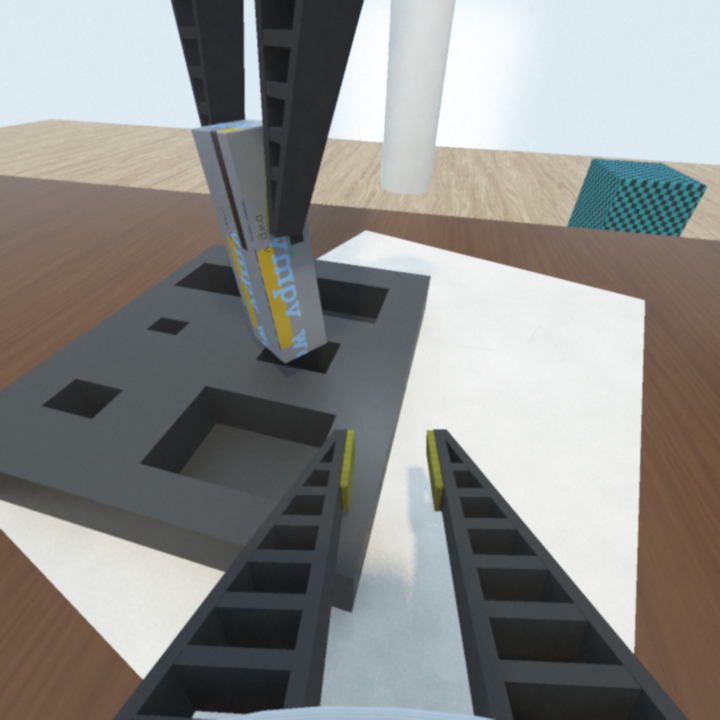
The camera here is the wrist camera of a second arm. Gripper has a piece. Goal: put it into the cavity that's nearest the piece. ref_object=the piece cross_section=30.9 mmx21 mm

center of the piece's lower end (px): (288,338)
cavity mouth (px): (299,351)
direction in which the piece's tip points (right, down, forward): [0.09, 0.80, 0.60]
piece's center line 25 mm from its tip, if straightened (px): (284,288)
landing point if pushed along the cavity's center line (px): (290,357)
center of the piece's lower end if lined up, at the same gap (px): (298,333)
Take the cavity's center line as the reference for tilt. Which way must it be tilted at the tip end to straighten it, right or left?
left
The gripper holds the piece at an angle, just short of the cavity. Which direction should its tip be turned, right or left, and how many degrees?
Left, 7 degrees
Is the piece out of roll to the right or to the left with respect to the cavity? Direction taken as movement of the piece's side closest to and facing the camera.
left
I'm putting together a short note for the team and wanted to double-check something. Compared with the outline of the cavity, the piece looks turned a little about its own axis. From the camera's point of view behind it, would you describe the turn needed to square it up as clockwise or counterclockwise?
Counterclockwise
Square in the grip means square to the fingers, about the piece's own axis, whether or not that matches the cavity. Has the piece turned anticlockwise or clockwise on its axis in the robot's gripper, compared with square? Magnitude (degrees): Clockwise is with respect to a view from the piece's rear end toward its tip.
0°
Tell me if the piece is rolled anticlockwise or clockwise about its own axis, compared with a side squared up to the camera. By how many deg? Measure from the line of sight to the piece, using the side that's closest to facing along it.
22° anticlockwise
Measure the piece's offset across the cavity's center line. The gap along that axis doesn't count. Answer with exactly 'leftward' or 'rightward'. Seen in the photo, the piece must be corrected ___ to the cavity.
rightward
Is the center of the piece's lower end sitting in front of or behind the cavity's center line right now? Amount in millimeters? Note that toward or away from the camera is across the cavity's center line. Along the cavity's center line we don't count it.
4 mm in front
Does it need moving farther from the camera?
Yes.
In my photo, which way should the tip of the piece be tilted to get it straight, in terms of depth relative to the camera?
Away from the camera
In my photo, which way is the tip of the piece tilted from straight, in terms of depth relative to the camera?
Toward the camera
